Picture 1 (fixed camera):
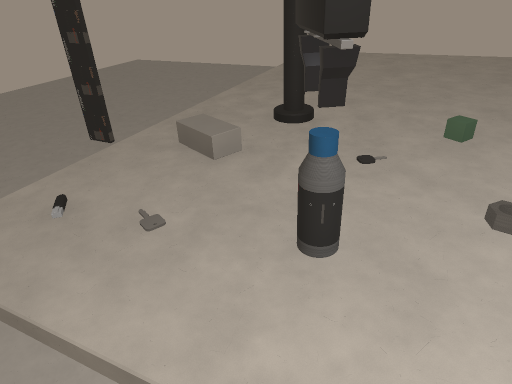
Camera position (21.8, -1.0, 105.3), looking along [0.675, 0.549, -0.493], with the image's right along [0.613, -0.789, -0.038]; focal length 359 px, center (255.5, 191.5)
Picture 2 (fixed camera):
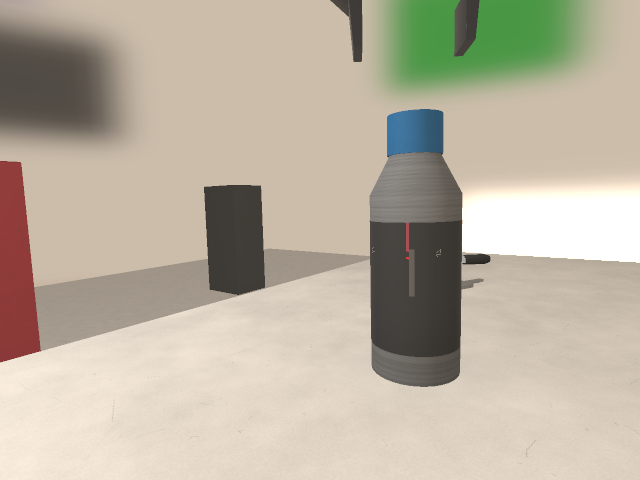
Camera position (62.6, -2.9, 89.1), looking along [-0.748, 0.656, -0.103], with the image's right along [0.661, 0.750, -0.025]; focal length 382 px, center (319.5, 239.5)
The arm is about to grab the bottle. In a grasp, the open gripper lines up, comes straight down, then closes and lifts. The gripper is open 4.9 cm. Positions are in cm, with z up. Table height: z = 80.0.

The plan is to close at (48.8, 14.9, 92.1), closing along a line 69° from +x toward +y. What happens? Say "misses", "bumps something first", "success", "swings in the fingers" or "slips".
slips
